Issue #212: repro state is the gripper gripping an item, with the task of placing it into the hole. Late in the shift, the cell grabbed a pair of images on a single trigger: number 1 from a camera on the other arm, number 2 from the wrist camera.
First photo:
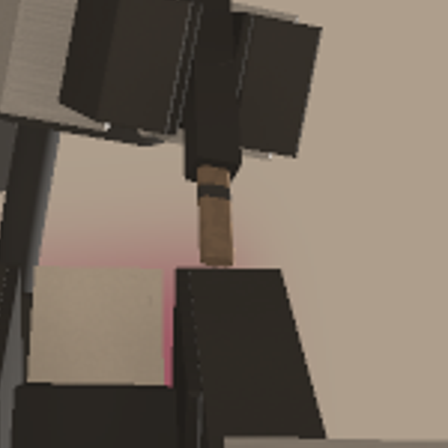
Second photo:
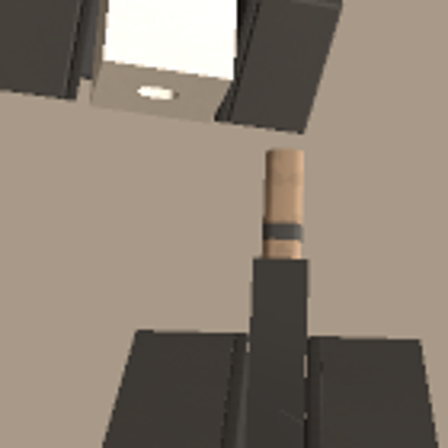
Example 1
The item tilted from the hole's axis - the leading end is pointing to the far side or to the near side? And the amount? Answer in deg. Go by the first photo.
1 degree to the near side
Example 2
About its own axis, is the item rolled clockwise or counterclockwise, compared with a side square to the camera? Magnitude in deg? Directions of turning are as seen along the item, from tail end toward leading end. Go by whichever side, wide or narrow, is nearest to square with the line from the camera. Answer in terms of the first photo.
Hard to tell from this view: probably between 5 degrees clockwise and 32 degrees counterclockwise. A closer look or another angle would help.
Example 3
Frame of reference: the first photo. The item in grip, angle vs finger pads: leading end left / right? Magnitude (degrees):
0 degrees
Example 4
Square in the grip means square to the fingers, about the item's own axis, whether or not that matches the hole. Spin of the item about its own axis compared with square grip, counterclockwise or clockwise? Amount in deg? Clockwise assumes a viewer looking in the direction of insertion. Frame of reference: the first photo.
Unclear from this view: probably between 15 degrees clockwise and 22 degrees counterclockwise. I'd look again from closer, or from another side.
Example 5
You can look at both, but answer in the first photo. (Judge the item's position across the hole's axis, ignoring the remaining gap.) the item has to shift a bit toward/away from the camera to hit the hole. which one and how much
toward, 4 mm
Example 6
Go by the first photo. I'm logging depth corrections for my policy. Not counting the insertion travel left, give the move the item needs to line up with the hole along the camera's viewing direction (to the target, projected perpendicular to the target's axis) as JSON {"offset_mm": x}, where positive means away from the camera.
{"offset_mm": -4}
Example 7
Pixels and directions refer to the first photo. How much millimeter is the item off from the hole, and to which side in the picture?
17 mm to the right
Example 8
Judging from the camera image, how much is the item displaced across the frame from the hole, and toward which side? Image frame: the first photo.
17 mm toward the right
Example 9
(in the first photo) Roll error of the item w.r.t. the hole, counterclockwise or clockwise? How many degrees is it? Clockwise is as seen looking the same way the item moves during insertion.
Hard to tell from this view: probably between 6 degrees clockwise and 31 degrees counterclockwise. A closer look or another angle would help.
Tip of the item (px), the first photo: (217, 262)
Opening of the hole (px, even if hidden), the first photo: (98, 294)
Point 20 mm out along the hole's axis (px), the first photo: (101, 179)
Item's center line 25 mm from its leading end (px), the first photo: (211, 129)
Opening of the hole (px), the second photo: (159, 93)
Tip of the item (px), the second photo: (285, 152)
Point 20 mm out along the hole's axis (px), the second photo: (148, 228)
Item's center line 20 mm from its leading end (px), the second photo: (280, 291)
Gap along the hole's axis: 8 mm
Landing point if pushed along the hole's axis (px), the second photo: (287, 101)
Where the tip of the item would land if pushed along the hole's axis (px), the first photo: (219, 308)
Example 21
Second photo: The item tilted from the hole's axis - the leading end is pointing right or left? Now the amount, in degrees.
0 degrees
